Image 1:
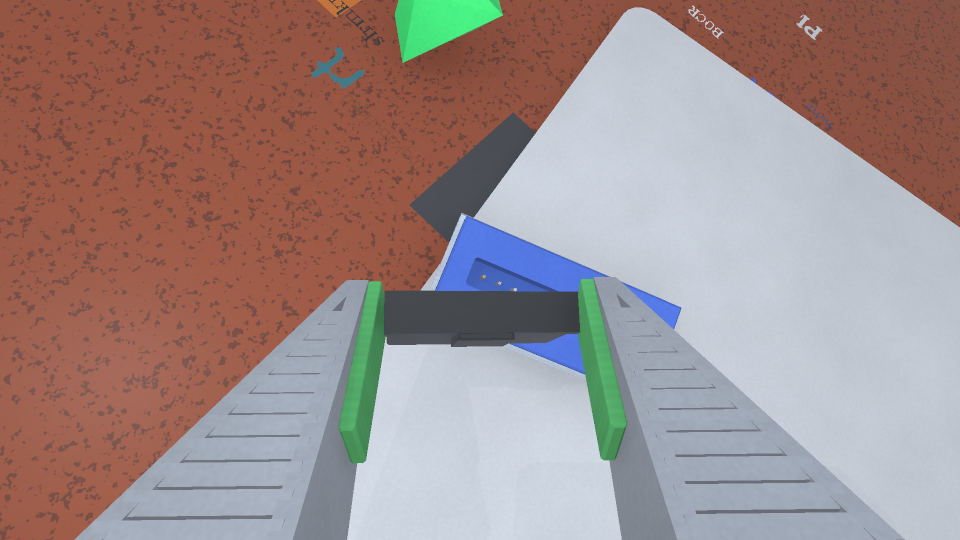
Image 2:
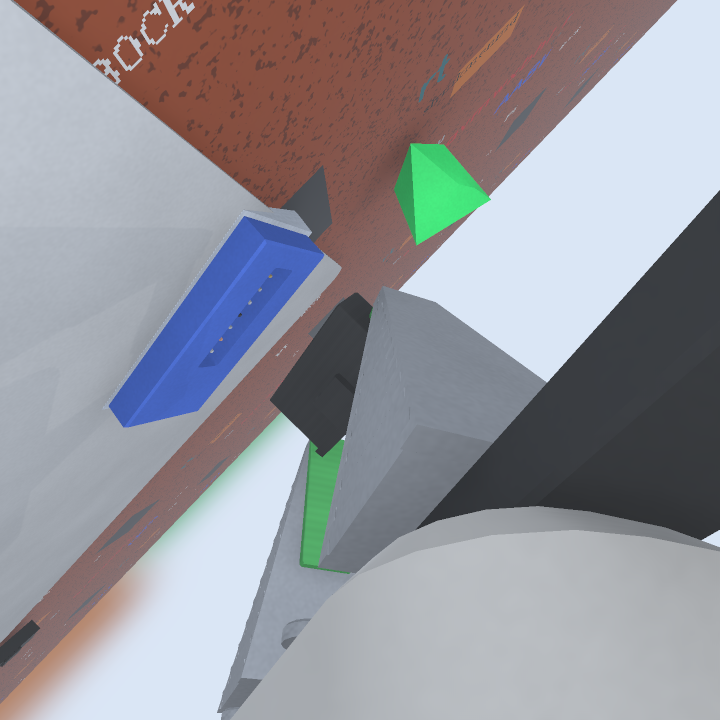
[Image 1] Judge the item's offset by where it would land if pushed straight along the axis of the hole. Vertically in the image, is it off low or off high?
Low
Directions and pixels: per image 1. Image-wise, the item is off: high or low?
Low
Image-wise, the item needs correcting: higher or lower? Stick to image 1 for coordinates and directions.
Higher
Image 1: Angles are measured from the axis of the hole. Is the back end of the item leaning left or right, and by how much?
Right, 3.7°
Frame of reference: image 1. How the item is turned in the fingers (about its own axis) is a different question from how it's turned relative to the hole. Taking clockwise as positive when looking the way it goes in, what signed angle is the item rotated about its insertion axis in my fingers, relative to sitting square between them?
-1.5°
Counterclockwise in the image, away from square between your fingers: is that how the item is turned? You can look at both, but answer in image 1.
Yes
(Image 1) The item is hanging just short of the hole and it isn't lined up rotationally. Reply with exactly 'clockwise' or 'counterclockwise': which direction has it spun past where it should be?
counterclockwise
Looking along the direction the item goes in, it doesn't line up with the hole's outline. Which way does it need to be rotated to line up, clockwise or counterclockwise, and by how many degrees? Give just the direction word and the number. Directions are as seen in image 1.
clockwise 22.6
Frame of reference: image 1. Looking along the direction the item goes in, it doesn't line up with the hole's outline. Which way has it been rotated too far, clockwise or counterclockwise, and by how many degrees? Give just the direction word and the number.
counterclockwise 22.6
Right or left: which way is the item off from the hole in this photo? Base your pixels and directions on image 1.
It's off to the left.
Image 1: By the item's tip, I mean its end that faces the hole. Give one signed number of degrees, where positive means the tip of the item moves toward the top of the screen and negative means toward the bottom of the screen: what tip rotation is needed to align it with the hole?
10.5
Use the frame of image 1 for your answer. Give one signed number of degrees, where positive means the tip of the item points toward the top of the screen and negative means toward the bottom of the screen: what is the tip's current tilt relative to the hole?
-10.5
